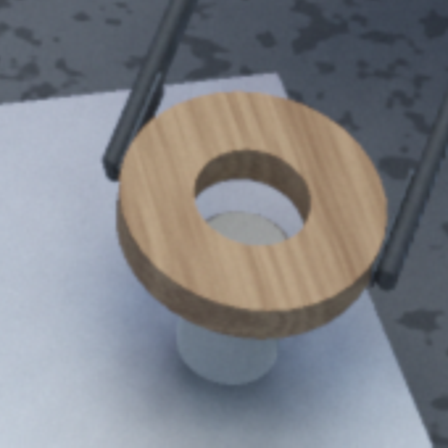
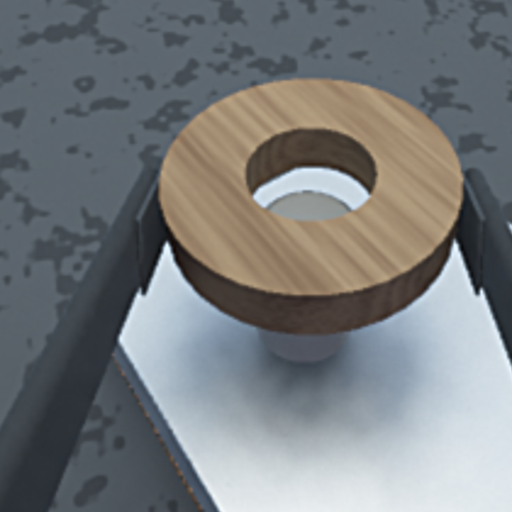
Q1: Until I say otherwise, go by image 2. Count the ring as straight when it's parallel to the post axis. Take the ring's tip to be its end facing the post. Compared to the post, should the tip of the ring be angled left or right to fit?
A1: Left.
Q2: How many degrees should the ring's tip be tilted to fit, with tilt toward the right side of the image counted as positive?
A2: -2.4°
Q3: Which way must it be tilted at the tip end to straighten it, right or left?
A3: left
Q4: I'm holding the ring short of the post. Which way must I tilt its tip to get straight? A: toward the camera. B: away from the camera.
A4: B
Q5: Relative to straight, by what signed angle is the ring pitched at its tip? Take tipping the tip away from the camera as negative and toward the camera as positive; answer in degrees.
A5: +5.1°
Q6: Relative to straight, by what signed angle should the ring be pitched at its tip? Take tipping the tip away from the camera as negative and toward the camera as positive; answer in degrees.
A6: -5.1°
